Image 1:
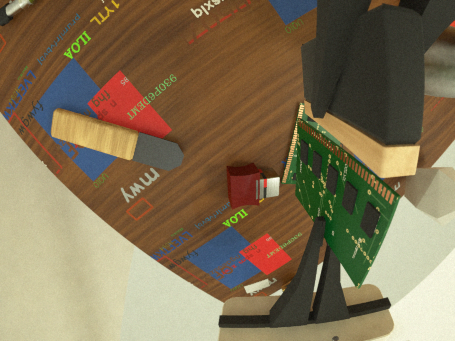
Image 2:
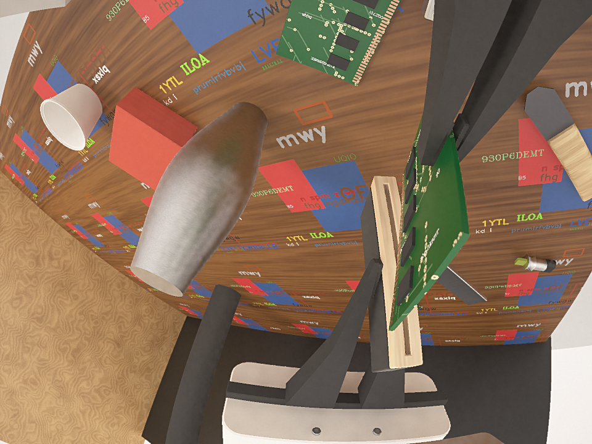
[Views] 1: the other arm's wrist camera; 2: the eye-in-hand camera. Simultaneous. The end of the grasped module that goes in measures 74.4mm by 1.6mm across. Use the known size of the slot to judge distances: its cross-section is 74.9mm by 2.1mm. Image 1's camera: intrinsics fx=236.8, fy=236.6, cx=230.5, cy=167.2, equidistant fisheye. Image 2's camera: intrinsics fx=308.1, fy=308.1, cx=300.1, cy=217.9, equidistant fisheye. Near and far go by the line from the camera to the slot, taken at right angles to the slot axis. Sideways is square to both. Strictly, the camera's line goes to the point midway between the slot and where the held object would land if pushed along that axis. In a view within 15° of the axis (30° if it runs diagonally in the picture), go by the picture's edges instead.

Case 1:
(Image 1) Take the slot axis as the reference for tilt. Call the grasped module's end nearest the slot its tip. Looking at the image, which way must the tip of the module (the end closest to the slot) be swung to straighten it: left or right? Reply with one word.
left

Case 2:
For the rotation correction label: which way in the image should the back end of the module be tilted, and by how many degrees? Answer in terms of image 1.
Right, 3°

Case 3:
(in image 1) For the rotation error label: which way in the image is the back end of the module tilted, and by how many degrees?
Left, 3°

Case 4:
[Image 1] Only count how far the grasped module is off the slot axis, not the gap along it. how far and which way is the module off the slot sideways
1.3 mm left

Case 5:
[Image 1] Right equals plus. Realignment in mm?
1.3 mm

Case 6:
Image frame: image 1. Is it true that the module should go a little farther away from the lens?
No

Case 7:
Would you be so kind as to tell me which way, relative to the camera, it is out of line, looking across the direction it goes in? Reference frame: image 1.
Away from the camera

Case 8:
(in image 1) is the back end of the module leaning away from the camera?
yes

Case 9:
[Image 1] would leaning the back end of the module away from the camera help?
no
